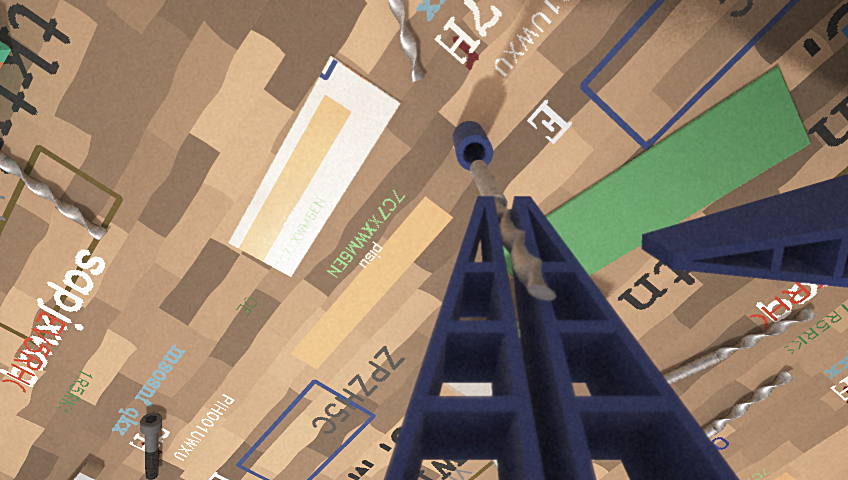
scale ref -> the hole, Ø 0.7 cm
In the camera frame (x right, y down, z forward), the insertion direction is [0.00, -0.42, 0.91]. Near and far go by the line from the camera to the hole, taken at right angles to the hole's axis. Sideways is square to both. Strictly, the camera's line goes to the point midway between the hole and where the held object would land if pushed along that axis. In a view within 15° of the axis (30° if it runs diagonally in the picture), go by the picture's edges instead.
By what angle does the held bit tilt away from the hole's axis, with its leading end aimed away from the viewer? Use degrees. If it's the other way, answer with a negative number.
0.4
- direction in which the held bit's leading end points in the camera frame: [-0.03, -0.40, 0.92]
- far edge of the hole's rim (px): (478, 163)
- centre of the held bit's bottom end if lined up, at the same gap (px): (478, 163)

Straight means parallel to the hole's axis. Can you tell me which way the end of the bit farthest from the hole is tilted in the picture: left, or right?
Right

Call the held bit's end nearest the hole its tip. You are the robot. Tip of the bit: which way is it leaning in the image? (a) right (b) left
b
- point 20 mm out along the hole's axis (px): (481, 171)
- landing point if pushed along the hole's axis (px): (474, 157)

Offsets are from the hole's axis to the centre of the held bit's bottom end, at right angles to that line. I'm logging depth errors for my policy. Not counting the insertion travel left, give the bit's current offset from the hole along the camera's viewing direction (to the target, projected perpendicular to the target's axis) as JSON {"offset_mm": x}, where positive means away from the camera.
{"offset_mm": 1.2}

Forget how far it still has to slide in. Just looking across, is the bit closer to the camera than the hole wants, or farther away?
farther away
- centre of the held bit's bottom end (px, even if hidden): (478, 167)
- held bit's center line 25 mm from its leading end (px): (491, 193)
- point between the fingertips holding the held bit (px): (501, 212)
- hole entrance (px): (474, 153)
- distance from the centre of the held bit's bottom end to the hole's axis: 1.3 mm
